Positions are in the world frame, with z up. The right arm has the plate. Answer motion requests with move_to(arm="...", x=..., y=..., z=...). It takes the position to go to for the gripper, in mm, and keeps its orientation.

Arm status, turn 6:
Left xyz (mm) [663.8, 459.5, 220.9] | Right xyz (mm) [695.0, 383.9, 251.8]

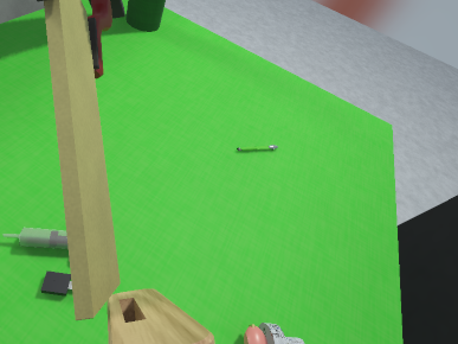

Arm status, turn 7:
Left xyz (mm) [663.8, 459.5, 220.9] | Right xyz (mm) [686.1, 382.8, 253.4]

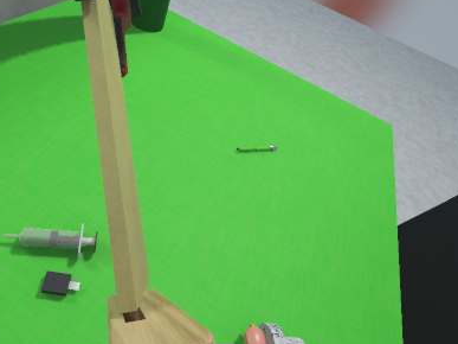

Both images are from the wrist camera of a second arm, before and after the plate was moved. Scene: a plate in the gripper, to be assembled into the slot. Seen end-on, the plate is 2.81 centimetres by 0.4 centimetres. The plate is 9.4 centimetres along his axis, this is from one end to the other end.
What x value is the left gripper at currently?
663.8 mm
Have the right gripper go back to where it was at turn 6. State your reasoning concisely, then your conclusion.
Now at [686.1, 382.8, 253.4]
Move by [8.9, 1.1, -1.6]
x: 686.1 + 8.9 = 695.0
y: 382.8 + 1.1 = 383.9
z: 253.4 - 1.6 = 251.8
Answer: move_to(arm="right", x=695.0, y=383.9, z=251.8)
